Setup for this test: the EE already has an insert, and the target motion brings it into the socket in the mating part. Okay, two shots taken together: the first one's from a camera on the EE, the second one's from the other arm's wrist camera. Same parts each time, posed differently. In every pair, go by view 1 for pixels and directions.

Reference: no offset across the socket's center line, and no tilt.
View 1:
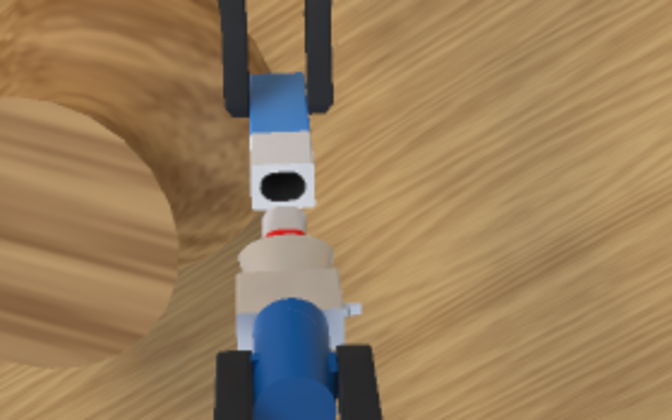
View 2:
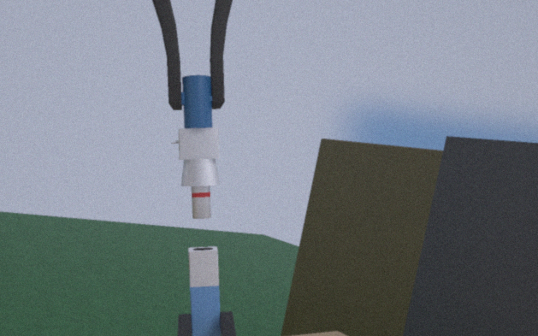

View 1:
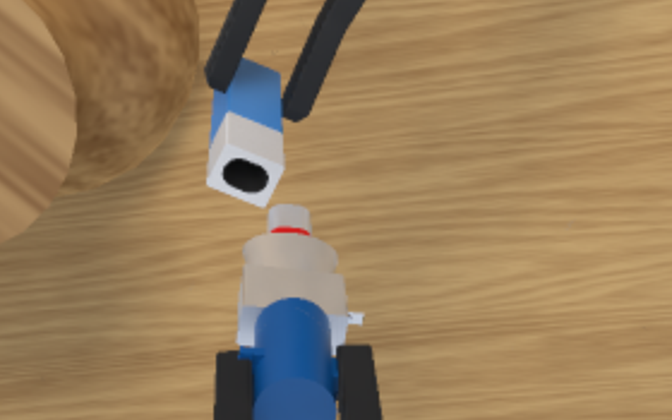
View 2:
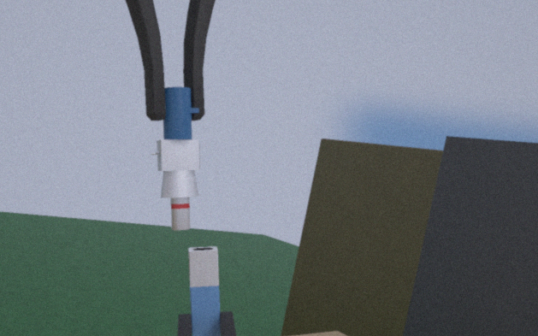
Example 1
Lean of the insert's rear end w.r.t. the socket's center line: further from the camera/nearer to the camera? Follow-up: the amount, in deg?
0°

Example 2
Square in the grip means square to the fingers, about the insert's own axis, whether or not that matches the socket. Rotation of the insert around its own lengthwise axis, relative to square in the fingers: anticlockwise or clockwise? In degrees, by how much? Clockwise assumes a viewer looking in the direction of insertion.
10° clockwise

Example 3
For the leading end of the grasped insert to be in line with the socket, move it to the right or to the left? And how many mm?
6.9 mm left

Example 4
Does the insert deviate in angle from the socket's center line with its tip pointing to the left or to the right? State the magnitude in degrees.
1° right
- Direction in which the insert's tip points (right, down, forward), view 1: [-0.06, -0.32, 0.95]

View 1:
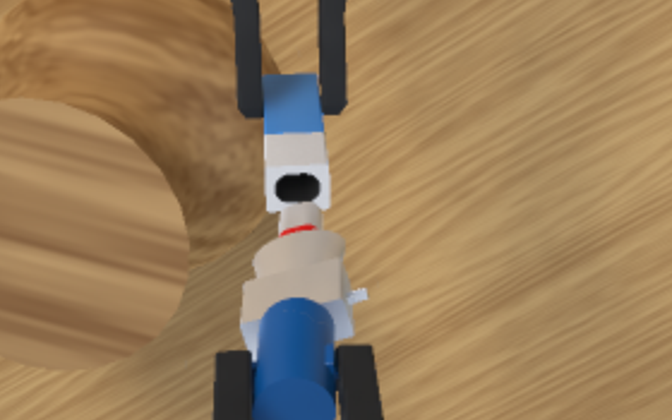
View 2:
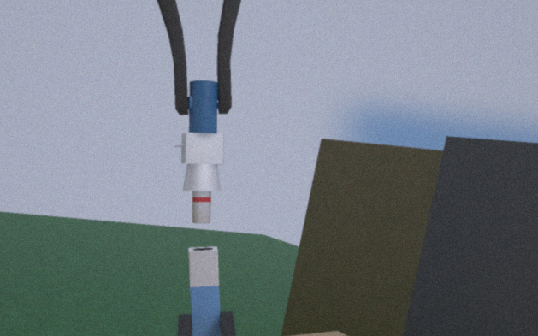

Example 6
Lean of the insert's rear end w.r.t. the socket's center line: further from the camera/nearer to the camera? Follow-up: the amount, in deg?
1° further

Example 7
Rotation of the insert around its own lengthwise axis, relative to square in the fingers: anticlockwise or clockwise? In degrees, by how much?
15° anticlockwise

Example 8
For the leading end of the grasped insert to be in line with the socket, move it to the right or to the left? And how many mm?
0.2 mm left

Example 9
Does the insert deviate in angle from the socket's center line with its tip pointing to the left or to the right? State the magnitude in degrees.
3° right
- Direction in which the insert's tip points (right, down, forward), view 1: [-0.02, -0.33, 0.95]

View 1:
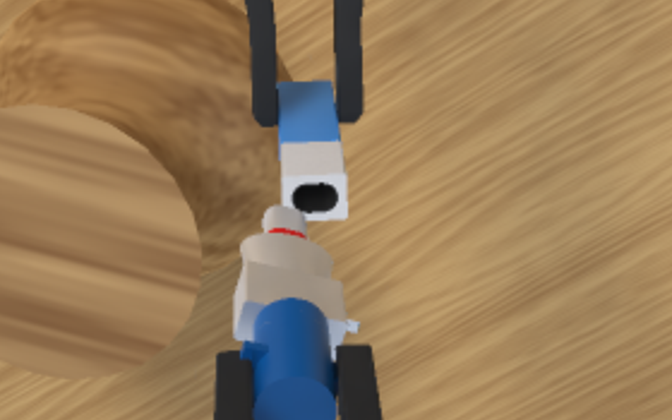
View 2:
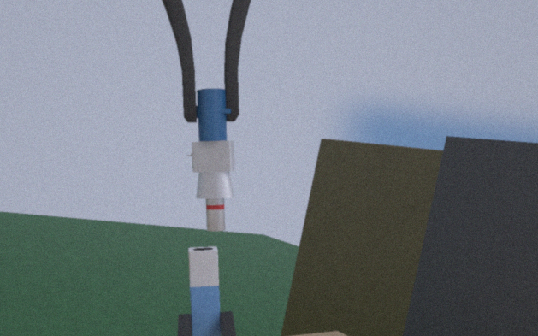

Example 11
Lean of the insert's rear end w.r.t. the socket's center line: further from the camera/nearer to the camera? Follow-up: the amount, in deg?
0°

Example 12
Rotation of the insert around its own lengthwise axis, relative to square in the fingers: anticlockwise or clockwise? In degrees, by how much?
17° clockwise

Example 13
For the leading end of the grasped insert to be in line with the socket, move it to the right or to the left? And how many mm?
5.1 mm right

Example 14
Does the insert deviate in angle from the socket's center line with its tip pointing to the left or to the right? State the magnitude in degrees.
0°
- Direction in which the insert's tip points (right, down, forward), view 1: [-0.08, -0.31, 0.95]

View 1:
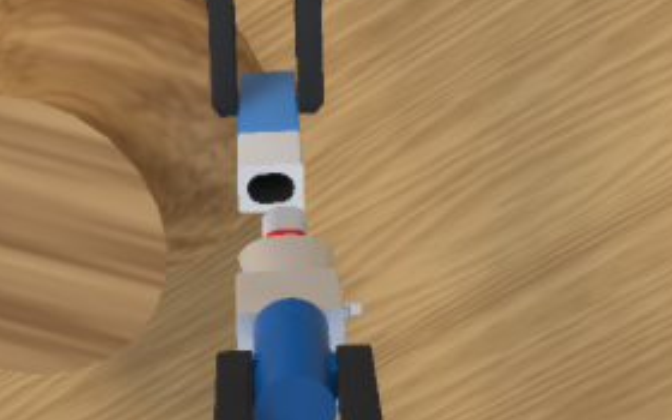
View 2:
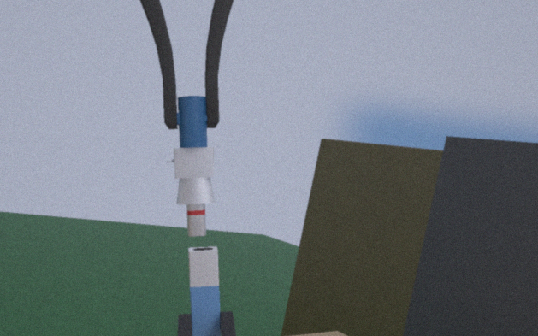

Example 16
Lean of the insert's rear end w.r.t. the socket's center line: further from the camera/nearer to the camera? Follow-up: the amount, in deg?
0°

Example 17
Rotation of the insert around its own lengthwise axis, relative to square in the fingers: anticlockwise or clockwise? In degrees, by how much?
0°

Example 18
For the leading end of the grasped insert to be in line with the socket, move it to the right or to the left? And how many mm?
1.9 mm left

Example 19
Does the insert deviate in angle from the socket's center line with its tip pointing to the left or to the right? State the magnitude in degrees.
0°
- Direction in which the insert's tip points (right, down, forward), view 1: [-0.08, -0.31, 0.95]

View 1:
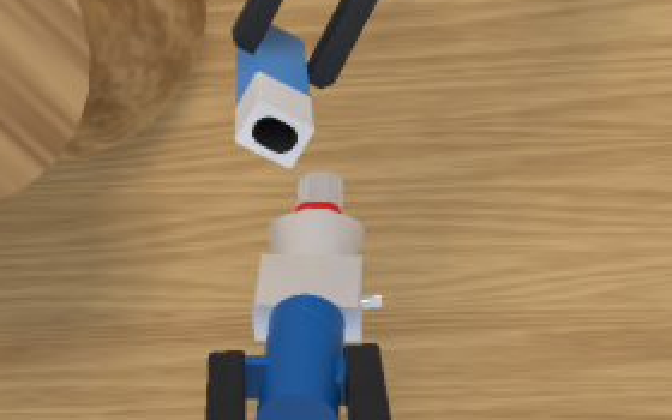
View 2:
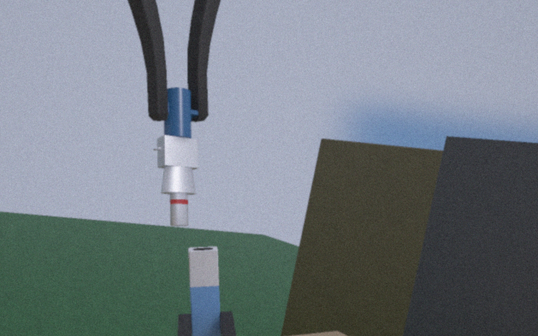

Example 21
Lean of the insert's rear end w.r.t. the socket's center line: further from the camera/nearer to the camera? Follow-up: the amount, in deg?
9° further

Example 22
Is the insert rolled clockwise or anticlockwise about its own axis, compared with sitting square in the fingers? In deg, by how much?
1° anticlockwise

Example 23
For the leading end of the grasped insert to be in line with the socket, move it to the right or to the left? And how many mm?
6.6 mm left

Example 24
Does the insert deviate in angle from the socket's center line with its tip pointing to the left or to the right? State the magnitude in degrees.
7° right
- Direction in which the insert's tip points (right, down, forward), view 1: [0.03, -0.46, 0.89]
